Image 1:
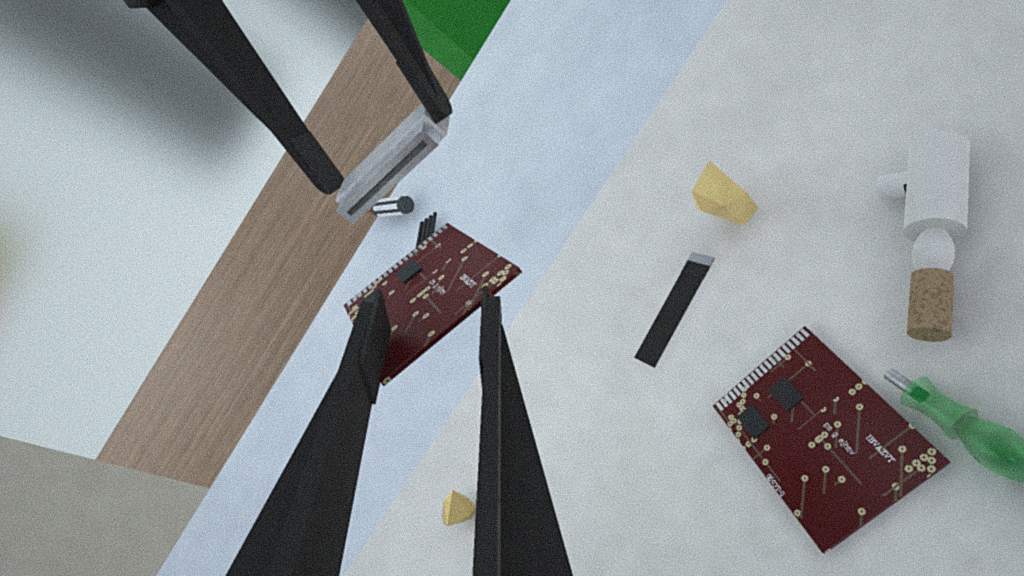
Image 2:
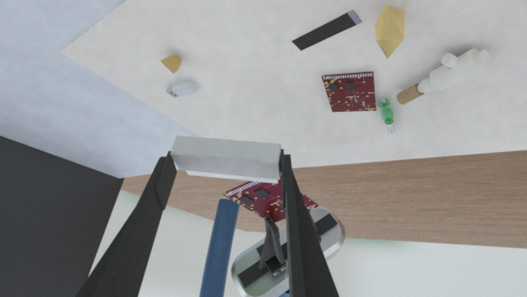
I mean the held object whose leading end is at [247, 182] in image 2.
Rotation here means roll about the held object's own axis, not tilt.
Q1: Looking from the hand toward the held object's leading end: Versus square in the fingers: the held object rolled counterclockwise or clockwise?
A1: Counterclockwise

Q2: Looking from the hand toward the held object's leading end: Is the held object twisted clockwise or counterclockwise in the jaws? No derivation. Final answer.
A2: Counterclockwise

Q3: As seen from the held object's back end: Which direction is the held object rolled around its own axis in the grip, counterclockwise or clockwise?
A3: Counterclockwise

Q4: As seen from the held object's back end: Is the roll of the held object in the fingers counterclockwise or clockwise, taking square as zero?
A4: Counterclockwise
